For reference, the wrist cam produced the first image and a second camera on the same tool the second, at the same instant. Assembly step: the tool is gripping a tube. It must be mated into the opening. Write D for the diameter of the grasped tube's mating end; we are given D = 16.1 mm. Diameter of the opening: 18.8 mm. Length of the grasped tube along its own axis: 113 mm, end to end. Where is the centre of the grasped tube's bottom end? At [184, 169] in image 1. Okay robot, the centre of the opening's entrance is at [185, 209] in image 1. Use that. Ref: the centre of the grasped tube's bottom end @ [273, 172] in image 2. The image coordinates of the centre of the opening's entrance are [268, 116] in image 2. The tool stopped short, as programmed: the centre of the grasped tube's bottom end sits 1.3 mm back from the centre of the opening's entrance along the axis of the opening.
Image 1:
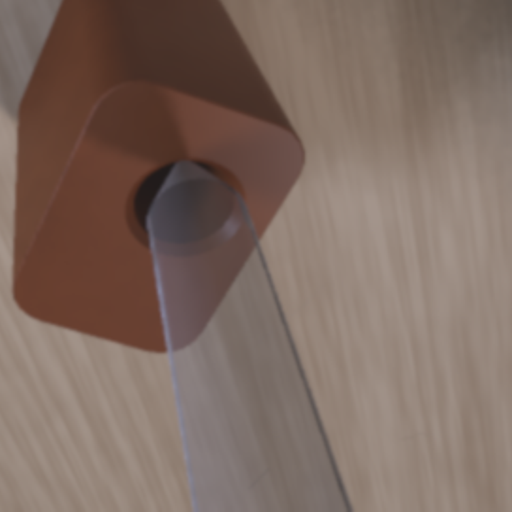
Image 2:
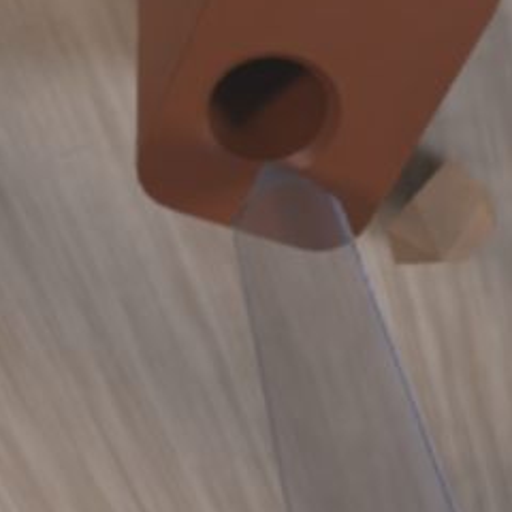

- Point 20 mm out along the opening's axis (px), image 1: [206, 283]
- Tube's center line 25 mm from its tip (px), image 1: [208, 263]
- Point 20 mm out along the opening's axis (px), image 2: [287, 192]
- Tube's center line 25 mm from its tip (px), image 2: [303, 278]
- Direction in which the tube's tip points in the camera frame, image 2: [-0.02, -0.44, 0.90]
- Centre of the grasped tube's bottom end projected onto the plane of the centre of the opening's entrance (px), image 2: [272, 167]
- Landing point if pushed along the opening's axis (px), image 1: [183, 165]
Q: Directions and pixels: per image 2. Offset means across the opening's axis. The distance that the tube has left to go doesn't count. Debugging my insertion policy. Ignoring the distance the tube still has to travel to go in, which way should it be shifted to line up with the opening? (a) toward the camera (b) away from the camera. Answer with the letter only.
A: a
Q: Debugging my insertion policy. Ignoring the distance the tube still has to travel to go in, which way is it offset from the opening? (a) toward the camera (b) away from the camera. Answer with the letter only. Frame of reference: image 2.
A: b
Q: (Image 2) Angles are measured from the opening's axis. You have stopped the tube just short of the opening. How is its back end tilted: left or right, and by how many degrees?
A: Right, 2°
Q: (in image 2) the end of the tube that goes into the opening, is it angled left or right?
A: left
